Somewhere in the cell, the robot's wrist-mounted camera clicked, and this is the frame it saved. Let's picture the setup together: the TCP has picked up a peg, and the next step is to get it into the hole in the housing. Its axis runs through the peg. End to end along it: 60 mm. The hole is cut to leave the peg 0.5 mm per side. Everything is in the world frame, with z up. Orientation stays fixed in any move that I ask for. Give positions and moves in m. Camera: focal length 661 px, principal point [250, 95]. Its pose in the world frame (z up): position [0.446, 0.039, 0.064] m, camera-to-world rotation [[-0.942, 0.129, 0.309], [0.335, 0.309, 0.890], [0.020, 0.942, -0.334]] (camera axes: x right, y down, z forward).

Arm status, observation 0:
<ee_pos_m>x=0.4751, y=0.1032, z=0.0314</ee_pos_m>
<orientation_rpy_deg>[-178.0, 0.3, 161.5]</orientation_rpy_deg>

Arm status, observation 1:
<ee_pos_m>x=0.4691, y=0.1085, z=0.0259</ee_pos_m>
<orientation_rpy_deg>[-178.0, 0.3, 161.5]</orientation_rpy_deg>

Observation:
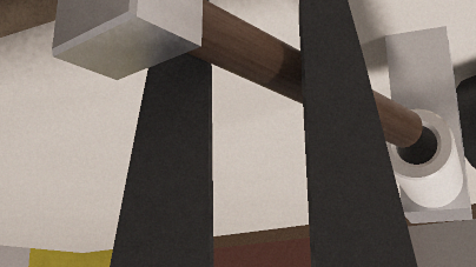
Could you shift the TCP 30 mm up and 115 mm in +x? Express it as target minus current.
x=0.1150, y=0.0000, z=0.0300
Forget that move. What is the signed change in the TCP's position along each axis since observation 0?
x=-0.0060, y=0.0053, z=-0.0055
